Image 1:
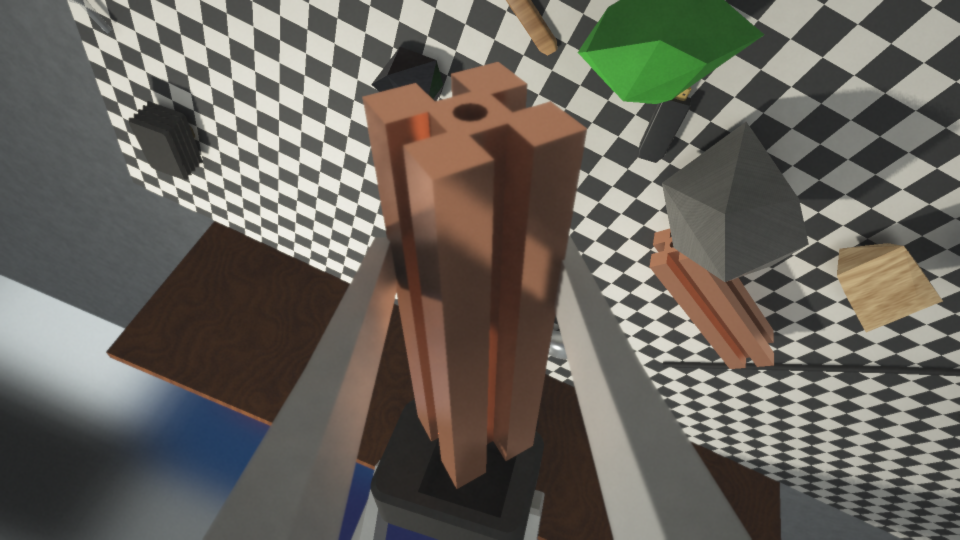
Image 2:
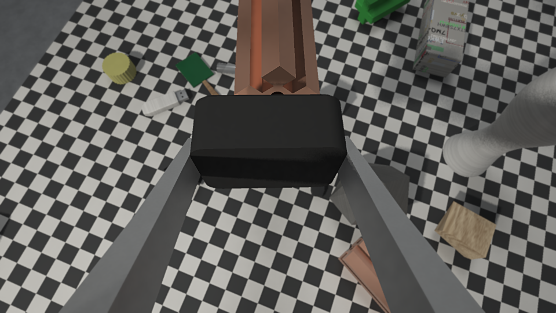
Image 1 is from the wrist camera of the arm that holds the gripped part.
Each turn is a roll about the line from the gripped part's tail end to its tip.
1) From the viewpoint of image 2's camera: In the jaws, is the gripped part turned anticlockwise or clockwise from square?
clockwise

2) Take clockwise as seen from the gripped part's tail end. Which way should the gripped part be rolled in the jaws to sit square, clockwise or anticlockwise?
clockwise

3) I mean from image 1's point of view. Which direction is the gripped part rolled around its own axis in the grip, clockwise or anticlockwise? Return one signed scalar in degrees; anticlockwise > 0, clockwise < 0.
28.8

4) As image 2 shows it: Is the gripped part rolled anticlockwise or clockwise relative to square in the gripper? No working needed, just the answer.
clockwise
